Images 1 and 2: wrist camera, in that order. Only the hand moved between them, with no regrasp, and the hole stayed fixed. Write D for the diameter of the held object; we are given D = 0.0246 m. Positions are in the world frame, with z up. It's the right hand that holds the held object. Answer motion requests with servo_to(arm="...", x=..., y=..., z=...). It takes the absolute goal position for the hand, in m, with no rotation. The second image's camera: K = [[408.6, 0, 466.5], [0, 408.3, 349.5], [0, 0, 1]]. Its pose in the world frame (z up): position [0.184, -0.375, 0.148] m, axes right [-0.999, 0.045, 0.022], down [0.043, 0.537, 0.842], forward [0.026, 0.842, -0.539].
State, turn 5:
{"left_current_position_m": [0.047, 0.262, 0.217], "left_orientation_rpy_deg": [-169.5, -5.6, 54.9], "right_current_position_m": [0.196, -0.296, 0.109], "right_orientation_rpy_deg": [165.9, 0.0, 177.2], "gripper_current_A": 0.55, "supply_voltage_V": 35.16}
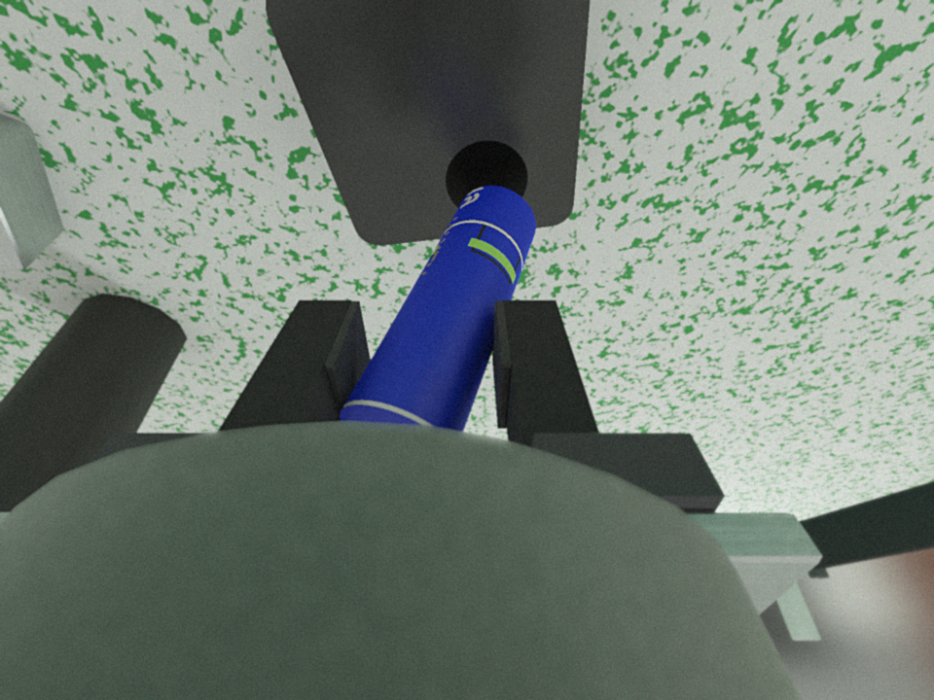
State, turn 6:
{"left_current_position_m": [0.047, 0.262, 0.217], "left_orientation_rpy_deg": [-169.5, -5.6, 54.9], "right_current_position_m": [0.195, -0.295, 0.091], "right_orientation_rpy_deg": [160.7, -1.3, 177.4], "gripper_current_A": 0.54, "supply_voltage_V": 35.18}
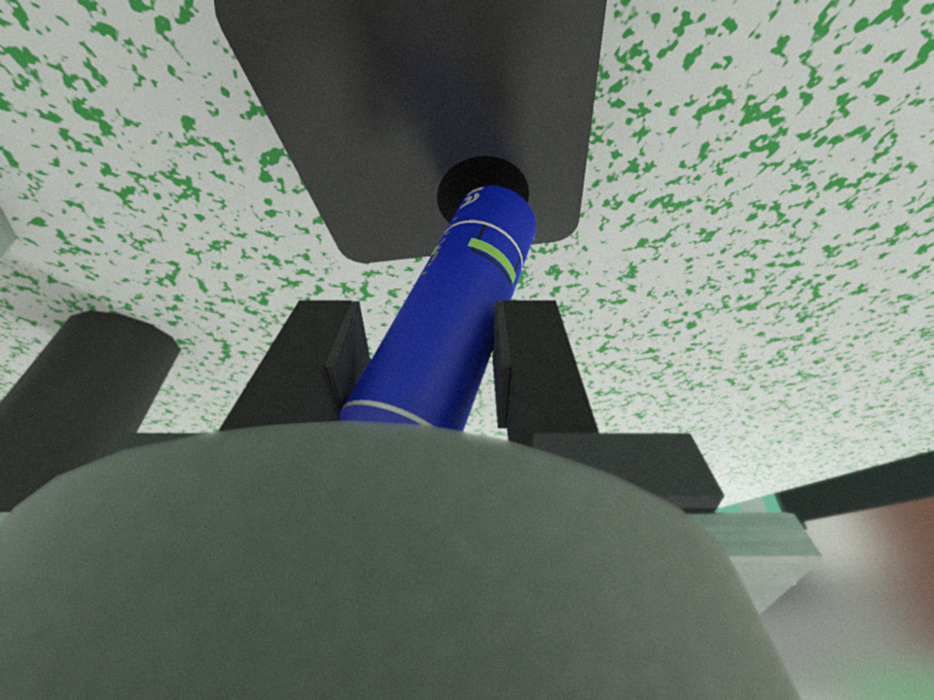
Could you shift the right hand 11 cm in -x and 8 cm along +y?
servo_to(arm="right", x=0.085, y=-0.215, z=0.091)
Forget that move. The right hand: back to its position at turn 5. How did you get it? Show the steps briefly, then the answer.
Now at [0.195, -0.295, 0.091]
Move by [0.001, -0.001, 0.018]
x: 0.195 + 0.001 = 0.196
y: -0.295 - 0.001 = -0.296
z: 0.091 + 0.018 = 0.109
Answer: servo_to(arm="right", x=0.196, y=-0.296, z=0.109)
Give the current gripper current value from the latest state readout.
0.54 A
